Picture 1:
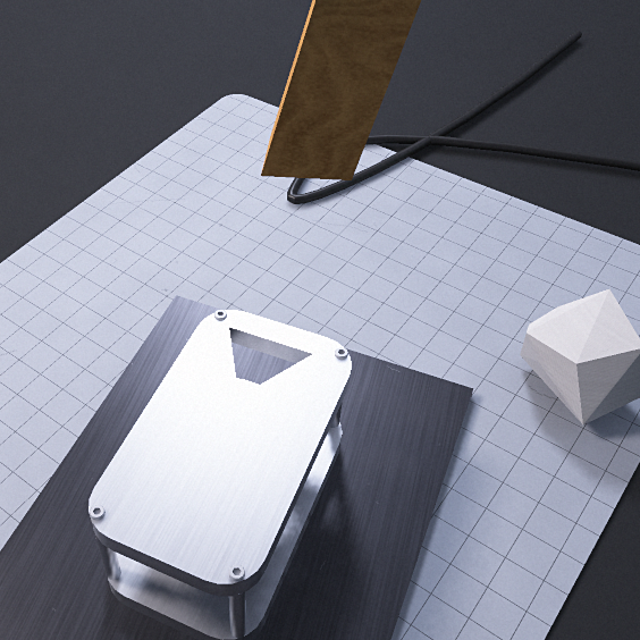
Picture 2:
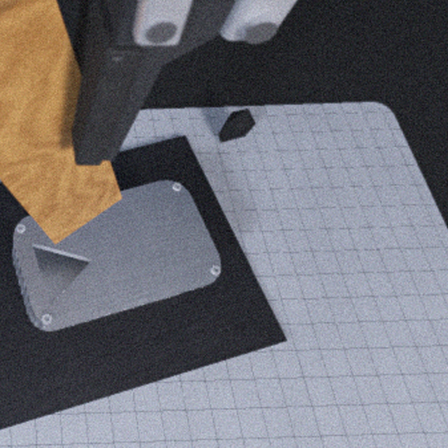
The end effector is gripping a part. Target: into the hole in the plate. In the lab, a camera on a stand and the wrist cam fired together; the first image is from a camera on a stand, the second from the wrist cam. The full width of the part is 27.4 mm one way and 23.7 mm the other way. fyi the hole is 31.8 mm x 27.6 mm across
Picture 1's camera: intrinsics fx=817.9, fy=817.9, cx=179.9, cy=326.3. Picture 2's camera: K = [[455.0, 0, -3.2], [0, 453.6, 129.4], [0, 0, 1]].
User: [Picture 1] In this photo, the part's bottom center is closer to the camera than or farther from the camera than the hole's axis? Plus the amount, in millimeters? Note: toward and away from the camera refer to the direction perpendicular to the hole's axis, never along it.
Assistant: Closer, 3 mm

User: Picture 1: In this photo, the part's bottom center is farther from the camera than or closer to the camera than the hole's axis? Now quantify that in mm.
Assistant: Closer, 3 mm

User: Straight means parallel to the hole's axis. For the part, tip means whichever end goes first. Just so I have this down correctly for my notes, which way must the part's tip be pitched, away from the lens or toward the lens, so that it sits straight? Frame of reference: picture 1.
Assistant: Away

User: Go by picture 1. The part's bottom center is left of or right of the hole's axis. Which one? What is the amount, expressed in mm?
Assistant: Right, 8 mm

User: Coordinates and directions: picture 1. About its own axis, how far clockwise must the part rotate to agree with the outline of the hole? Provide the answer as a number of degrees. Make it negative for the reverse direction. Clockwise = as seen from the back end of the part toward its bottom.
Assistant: -14.8

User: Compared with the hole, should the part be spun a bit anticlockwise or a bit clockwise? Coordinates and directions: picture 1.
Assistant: anticlockwise
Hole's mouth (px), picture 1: (260, 358)
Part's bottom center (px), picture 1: (294, 163)
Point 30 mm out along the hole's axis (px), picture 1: (261, 297)
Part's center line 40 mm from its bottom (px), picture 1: (345, 11)
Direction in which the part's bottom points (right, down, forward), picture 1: [-0.22, 0.78, 0.58]
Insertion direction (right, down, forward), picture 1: [0.06, 0.67, 0.74]
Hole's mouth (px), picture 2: (58, 268)
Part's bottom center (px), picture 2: (75, 203)
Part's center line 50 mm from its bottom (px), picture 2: (35, 134)
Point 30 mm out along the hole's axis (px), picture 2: (65, 257)
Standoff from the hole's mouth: 84 mm
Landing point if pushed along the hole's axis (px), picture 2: (53, 251)
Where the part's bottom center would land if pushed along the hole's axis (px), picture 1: (284, 366)

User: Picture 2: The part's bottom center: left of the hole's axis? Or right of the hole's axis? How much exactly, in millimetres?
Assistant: Left, 2 mm
